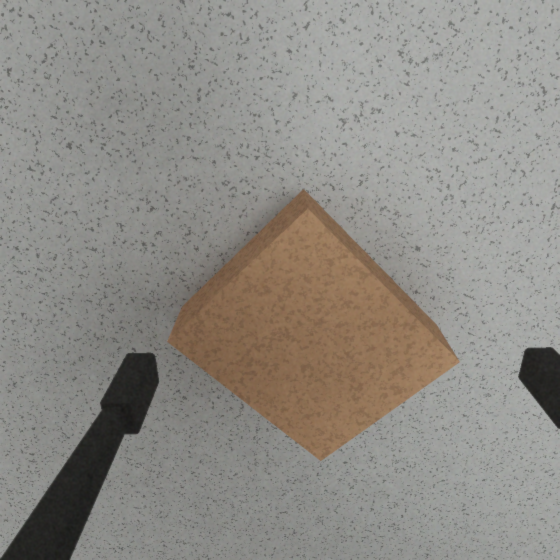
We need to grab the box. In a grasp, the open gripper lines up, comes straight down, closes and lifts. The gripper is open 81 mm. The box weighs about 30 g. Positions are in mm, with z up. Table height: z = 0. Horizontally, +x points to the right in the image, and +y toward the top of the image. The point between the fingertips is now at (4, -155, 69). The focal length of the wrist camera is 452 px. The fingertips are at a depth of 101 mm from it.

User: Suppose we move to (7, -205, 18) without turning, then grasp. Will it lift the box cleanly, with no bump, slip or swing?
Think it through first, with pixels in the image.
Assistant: Open fingertips: (213, 398) and (431, 396)
Their height above the table: 18 mm
Way in: clear.
The fingers overlap it by 7 mm from their tips.
They meet a corner or a slope.
That's too steep for friction to hold.
Answer: No.

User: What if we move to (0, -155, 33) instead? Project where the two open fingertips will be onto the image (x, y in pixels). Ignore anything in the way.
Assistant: (172, 294) and (446, 290)

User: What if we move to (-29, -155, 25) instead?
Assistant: (85, 284) and (345, 281)
